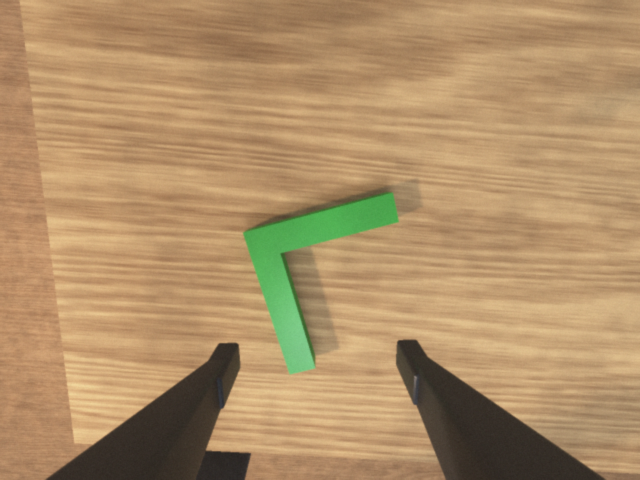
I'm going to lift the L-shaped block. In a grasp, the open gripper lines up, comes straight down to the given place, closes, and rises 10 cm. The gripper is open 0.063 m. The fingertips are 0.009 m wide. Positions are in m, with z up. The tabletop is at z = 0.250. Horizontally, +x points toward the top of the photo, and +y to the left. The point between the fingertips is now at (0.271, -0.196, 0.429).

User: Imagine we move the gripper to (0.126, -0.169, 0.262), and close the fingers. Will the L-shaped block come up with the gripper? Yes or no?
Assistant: No

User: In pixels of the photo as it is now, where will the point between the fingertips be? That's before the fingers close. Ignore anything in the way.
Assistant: (293, 376)

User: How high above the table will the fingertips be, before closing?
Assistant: 0.012 m

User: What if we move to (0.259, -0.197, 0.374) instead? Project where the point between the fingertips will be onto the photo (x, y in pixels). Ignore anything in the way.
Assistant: (319, 314)

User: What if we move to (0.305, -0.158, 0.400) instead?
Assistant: (238, 253)

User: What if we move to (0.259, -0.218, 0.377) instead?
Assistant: (354, 318)

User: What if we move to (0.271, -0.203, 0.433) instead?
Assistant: (335, 361)
